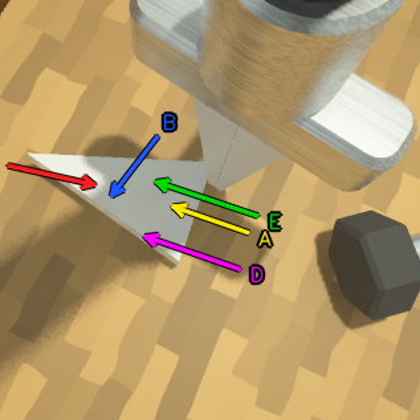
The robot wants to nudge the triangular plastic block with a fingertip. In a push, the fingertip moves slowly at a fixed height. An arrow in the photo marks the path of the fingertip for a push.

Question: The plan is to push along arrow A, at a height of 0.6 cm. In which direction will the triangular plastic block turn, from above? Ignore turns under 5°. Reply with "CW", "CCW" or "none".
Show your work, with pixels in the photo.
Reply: The push goes from (247, 232) to (173, 206).
In the photo, it goes mostly left.
The center of mass is at (139, 195).
The push's line passes through the center of mass.
Pushing left, through the center of mass, slides it with almost no turn.
Answer: none
